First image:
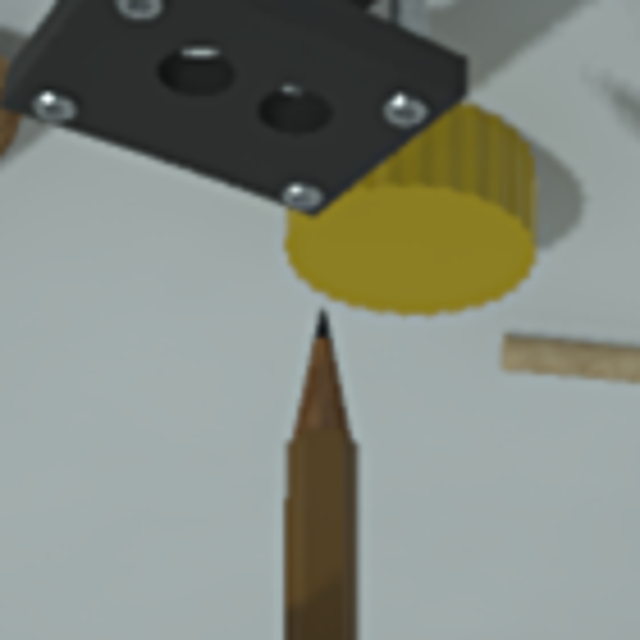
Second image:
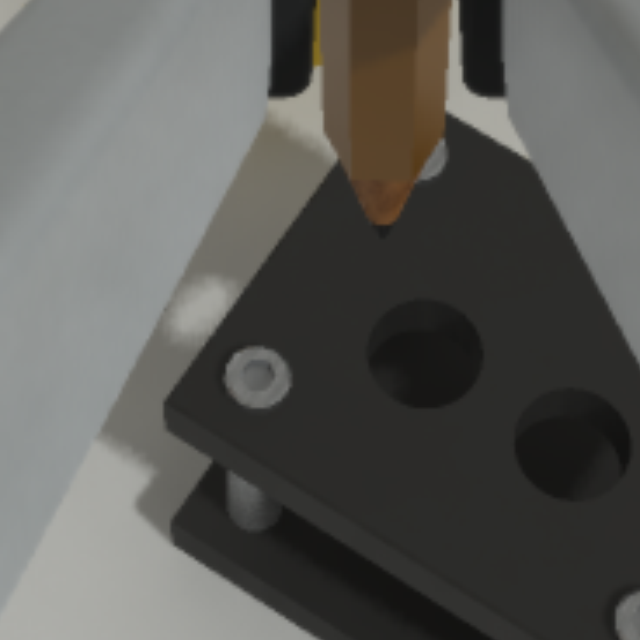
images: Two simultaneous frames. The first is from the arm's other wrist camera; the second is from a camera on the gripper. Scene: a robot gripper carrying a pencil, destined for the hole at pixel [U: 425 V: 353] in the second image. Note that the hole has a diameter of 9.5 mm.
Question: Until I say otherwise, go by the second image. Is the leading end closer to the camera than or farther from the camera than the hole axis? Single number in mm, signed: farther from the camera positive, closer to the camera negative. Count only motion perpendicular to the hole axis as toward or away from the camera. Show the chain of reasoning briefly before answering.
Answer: The second image: leading end at (382, 233), hole at (425, 353)
The first image: leading end at (323, 311), hole at (295, 112)
Let g be the gap along the axis, d the offset away from the second image's camera, and s the offset to the right in the second image
s ≈ -4.5 mm
In the second image it looks 7.9 mm out along the axis: 0.36 g + 0.93 d + 0.03 s = 7.9
In the first image it looks 22.7 mm out along the axis: 0.8 g + 0.6 d - 0.05 s = 22.7
Solving: g = 30.5 mm, d = -3.1 mm
=> -3.1
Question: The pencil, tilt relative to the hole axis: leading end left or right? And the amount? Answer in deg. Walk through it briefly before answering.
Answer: Leading end at (382, 233)
30 mm back along its center line: (384, 44)
If it were straight, that would be at (404, 42)
The difference has a component of 19.2 px left
At about 16.0 px/mm, that's 19.2 / 16.0 = 1.2 mm
Its tail end leans asin(1.2 / 30) = 2° that way, so its leading end points right
=> 2 deg right
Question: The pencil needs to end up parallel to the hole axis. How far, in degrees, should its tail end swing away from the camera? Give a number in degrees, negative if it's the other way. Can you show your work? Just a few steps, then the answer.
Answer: If it were straight, the pencil would be seen about 23° from end-on
It's seen about 23° from end-on
Its tail end leans 23 - 23 = 0°
=> 0
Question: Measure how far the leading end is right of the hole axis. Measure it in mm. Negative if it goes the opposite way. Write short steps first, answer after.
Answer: Leading end at (382, 233), hole at (425, 353)
Gap along the axis ≈ 30.7 mm
Pushed straight in, it lands at (364, 383)
Its miss has a component of 55.6 px left
Scale that way ≈ 12.28 px/mm
Offset = 55.6 / 12.28 = 4.5 mm
=> -4.5
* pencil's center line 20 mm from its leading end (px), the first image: (321, 469)
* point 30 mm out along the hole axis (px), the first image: (280, 315)
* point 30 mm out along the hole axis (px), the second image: (449, 204)
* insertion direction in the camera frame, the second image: [-0.05, 0.51, 0.86]
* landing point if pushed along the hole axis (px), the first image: (334, 100)
